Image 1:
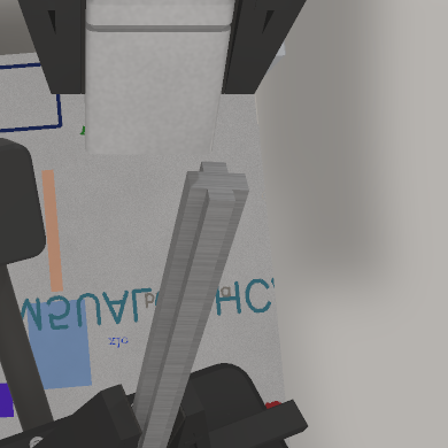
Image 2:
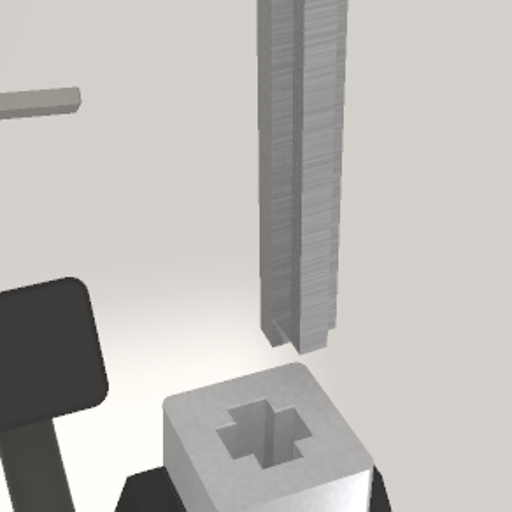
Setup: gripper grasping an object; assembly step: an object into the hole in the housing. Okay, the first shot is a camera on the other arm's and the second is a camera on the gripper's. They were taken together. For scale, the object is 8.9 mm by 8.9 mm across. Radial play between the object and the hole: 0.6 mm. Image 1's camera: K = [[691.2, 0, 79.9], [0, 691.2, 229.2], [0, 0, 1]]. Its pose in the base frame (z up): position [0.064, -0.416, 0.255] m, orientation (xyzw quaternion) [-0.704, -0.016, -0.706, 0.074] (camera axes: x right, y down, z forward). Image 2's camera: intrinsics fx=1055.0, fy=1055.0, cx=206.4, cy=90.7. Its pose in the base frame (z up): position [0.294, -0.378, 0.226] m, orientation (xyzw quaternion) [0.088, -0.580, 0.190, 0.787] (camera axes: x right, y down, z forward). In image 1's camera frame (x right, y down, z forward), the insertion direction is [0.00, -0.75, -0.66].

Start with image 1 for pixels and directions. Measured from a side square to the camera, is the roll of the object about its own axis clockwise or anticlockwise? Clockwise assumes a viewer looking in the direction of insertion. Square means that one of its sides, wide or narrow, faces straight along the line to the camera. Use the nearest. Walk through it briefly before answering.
Across its leading end, its midline runs from (188, 179) to (247, 181)
Square to the camera, that would run from (189, 173) to (247, 187)
So it's rolled about 18° clockwise
So: Clockwise

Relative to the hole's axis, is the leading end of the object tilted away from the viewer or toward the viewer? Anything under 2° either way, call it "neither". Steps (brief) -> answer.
Leading end at (218, 180)
50 mm back along its center line: (165, 370)
If it were straight, that would be at (184, 383)
The difference has a component of 10.0 px away from the viewer
At about 4.07 px/mm, that's 10.0 / 4.07 = 2.5 mm
Its rear end leans asin(2.5 / 50) = 3° that way, so its leading end points toward the viewer
So: Toward

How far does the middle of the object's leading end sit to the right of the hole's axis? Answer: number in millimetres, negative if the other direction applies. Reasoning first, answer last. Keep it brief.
Leading end at (218, 180), hole at (144, 119)
Gap along the axis ≈ 2.9 mm
Pushed straight in, it lands at (220, 164)
Its miss has a component of 80.2 px to the right
Scale that way ≈ 6.58 px/mm
Offset = 80.2 / 6.58 = 12.2 mm
So: 12.2

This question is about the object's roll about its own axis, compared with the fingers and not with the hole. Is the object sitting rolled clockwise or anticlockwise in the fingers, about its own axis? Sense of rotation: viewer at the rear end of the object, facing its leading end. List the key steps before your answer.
Across its leading end, its midline runs from (188, 179) to (247, 181)
Square in the fingers, that would run from (192, 186) to (243, 174)
So it's rolled about 21° anticlockwise
So: Anticlockwise

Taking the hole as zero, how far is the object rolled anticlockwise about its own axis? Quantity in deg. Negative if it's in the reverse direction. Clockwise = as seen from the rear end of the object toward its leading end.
-1

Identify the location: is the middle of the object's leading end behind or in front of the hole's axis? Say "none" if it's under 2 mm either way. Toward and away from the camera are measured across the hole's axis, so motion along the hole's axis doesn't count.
In front

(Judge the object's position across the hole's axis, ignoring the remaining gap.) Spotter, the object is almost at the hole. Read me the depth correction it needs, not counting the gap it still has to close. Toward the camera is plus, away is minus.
-10.3 mm
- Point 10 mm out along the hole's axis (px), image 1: (141, 170)
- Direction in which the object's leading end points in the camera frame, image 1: [0.07, -0.71, -0.70]
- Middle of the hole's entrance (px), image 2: (264, 431)
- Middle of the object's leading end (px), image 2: (298, 328)
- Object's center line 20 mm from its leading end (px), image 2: (299, 202)
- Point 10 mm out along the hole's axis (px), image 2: (267, 363)
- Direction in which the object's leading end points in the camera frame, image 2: [0.03, 0.86, 0.51]
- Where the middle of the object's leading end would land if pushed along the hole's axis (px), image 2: (297, 346)
